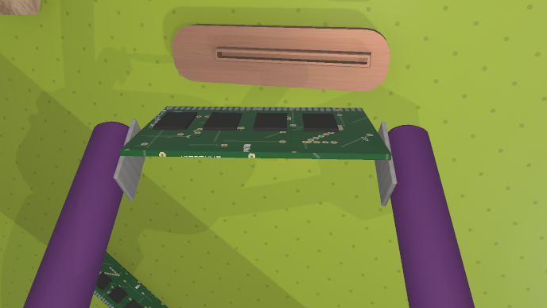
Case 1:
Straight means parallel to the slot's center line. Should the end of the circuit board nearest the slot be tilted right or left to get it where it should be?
right

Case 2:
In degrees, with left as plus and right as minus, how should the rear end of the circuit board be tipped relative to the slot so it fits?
+11°

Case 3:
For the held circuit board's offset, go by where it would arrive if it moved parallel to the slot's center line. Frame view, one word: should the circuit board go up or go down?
up

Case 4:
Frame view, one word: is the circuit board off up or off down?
down

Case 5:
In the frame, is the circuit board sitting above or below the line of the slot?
Below
